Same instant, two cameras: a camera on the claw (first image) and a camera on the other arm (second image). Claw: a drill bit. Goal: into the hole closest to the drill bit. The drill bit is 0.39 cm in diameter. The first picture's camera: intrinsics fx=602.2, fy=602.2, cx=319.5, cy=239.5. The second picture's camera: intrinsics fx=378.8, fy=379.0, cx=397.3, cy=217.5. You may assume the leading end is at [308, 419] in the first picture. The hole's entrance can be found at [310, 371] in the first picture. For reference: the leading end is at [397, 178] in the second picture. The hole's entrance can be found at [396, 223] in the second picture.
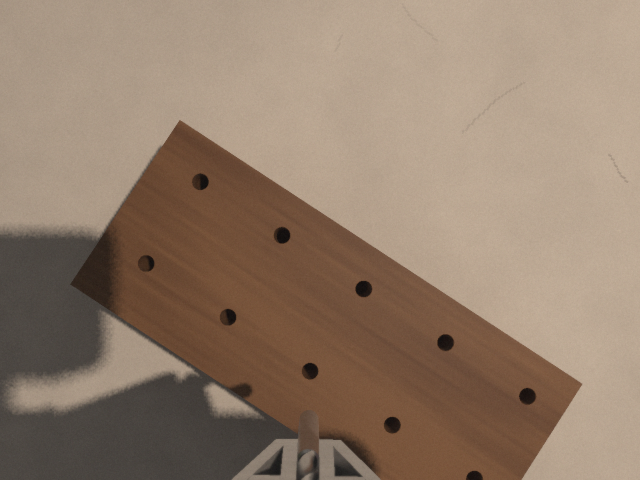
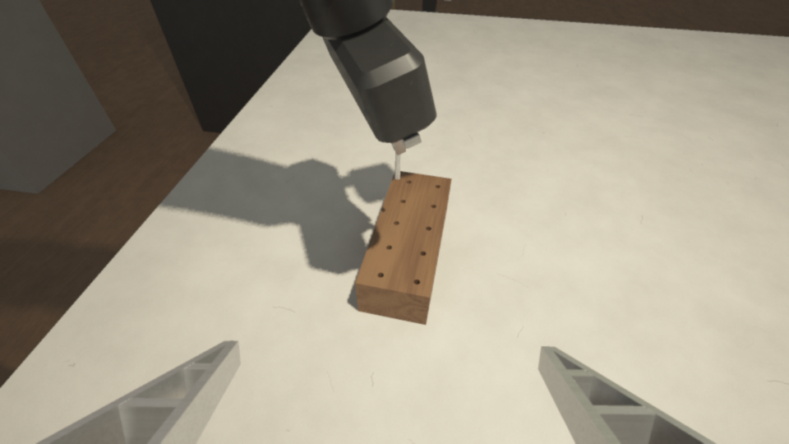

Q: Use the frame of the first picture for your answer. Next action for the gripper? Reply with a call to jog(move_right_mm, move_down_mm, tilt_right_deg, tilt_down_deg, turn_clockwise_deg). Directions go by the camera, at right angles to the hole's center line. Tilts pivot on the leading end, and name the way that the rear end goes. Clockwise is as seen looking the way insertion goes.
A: jog(-0.1, 0.0, 0, 0, 0)
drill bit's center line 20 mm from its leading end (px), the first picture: [308, 451]
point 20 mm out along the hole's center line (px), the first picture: [309, 386]
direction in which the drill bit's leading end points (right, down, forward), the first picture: [-0.01, 0.02, 1.00]
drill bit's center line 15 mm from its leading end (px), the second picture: [397, 162]
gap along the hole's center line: 49.7 mm
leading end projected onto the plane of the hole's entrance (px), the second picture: [396, 223]
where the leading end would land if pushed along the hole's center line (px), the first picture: [310, 371]
